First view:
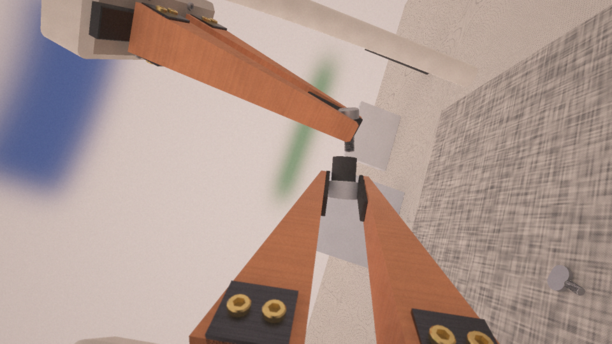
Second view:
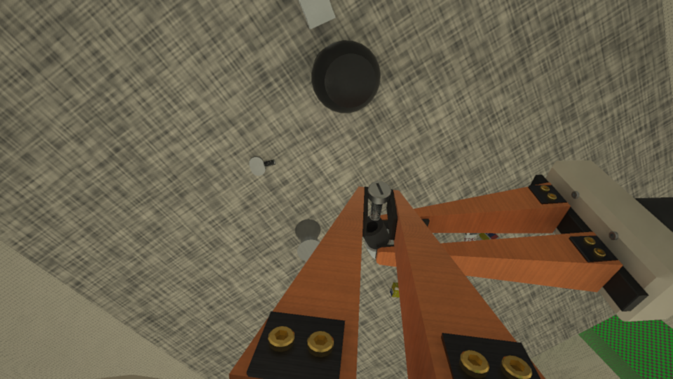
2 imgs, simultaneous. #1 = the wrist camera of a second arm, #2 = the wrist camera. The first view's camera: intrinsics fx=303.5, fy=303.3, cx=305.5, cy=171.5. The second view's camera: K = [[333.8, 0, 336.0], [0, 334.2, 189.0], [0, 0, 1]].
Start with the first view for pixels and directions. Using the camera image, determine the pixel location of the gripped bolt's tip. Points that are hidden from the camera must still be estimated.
(349, 150)
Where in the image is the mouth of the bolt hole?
(344, 157)
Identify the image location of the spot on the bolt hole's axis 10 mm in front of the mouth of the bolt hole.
(345, 140)
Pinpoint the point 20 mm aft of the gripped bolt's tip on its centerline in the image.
(348, 115)
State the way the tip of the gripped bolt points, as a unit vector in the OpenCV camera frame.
[0.07, 0.95, 0.31]
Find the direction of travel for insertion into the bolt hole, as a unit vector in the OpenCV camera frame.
[-0.07, 1.00, -0.06]
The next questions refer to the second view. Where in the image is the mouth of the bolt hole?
(370, 225)
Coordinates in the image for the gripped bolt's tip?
(374, 216)
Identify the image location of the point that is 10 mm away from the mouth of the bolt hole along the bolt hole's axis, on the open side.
(365, 214)
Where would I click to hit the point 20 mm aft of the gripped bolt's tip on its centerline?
(378, 193)
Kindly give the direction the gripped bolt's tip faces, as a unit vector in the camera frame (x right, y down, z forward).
[-0.01, 0.64, 0.77]
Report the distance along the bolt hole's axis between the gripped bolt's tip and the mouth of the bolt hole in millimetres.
3.6 mm
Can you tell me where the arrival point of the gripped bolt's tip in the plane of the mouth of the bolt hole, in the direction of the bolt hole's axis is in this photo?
(376, 220)
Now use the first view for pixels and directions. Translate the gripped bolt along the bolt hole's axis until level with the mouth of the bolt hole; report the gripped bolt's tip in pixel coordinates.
(349, 157)
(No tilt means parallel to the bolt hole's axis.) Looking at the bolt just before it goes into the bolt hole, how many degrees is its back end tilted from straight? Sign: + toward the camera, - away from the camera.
+22.5°
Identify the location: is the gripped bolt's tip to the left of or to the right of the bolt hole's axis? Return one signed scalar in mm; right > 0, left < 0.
2.4
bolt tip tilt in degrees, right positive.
5.0
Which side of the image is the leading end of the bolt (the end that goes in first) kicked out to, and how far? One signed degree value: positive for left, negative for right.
-5.0°
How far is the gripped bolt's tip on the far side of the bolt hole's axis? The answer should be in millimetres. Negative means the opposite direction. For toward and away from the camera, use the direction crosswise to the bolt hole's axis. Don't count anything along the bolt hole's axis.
-3.7
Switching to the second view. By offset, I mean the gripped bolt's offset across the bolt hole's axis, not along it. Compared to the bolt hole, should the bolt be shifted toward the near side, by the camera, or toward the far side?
Toward the near side, 1.4 mm.
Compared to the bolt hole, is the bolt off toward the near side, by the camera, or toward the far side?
Toward the far side, 1.4 mm.
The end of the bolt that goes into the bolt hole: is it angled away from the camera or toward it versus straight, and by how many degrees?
Away from the camera, 11.1°
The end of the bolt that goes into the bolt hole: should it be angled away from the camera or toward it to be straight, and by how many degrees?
Toward the camera, 11.1°
